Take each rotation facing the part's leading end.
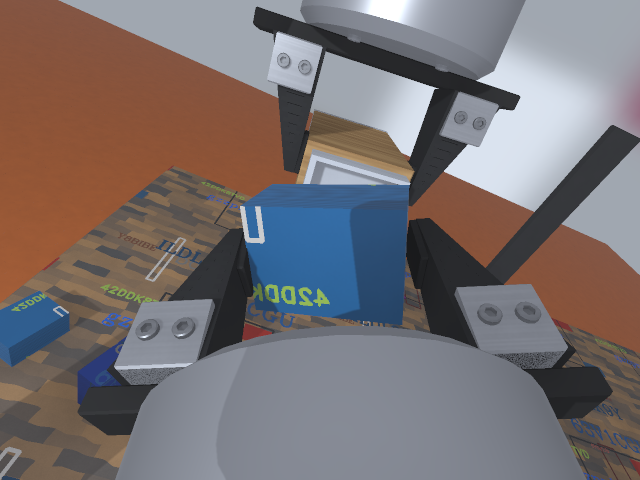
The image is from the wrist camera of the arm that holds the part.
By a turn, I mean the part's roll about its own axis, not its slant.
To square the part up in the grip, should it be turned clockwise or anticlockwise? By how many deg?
0°
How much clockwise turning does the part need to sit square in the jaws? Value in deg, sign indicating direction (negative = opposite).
0
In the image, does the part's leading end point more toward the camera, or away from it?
Away
